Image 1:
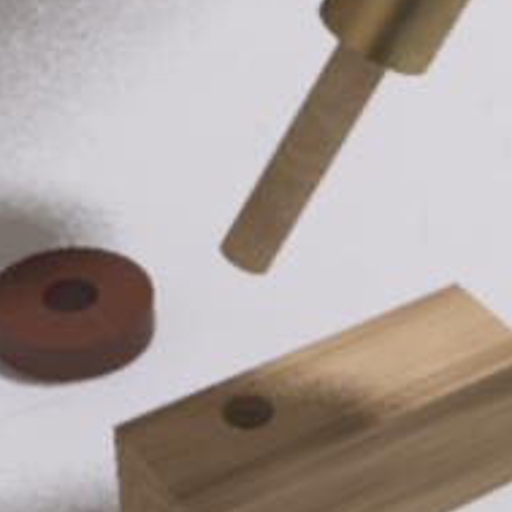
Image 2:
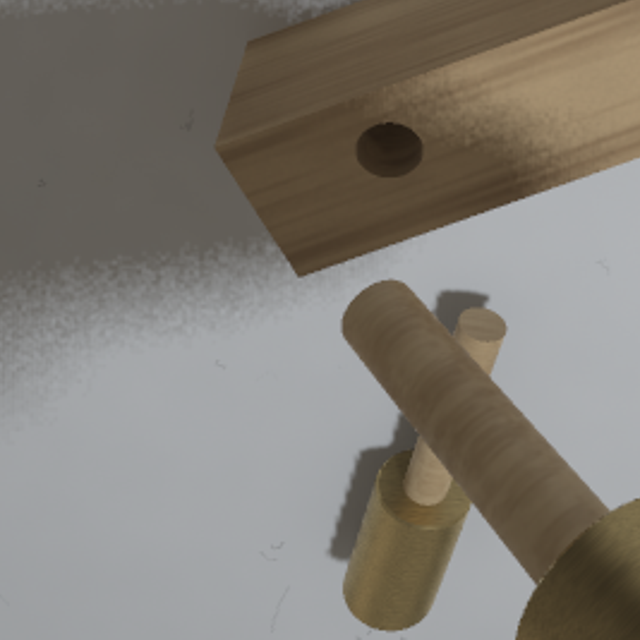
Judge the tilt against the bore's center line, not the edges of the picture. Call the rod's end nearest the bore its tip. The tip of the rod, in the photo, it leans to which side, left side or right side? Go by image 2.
left

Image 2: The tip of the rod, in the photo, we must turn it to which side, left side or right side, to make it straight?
right
